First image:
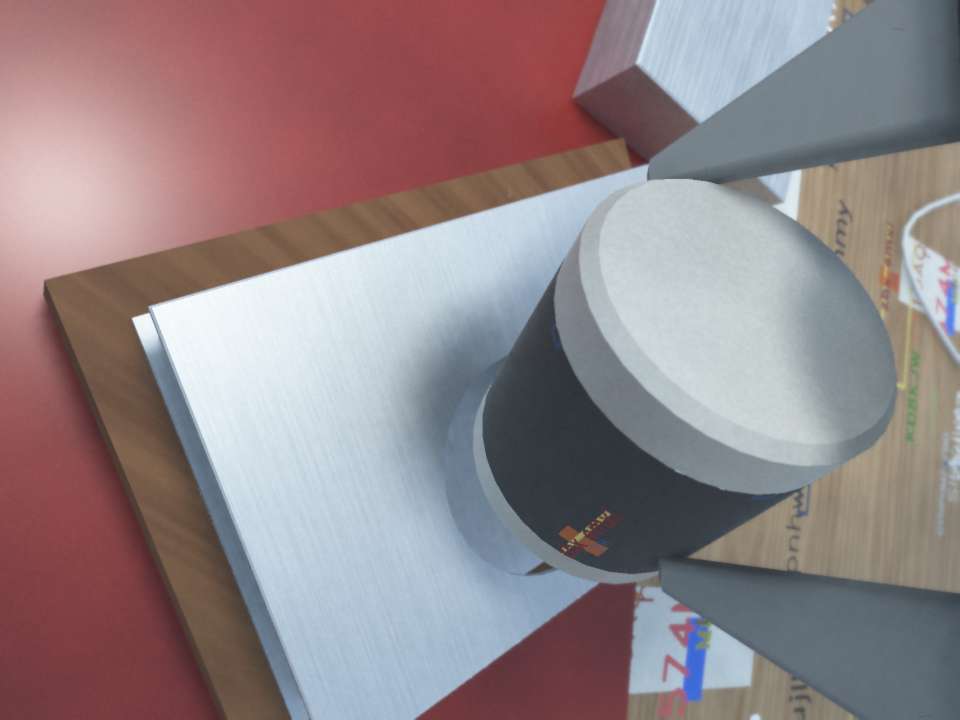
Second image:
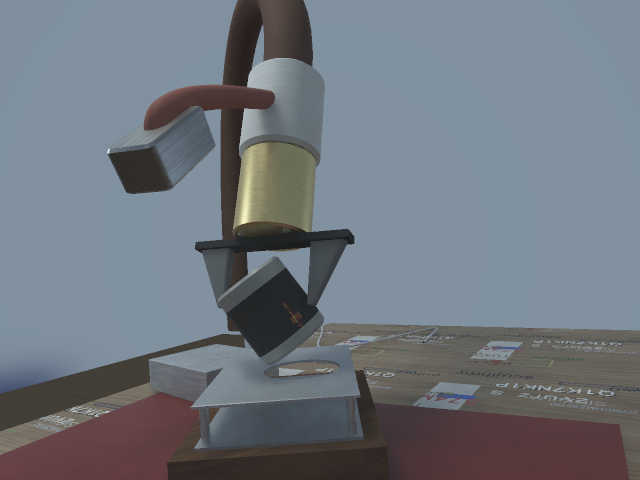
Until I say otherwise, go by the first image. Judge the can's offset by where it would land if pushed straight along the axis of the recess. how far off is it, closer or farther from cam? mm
closer, 2.3 mm

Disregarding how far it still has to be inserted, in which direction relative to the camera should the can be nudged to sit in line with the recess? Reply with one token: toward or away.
away

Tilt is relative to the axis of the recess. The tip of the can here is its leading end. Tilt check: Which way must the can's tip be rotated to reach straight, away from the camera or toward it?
The tip must be rotated 19° toward the camera.

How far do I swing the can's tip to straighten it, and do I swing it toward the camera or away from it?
19°, toward the camera

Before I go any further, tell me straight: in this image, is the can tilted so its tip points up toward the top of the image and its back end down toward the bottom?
No

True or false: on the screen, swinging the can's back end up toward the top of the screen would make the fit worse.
True

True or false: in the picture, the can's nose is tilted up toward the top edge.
False

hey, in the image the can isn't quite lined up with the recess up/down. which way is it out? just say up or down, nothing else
up

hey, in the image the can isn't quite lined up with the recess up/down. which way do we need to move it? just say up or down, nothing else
down
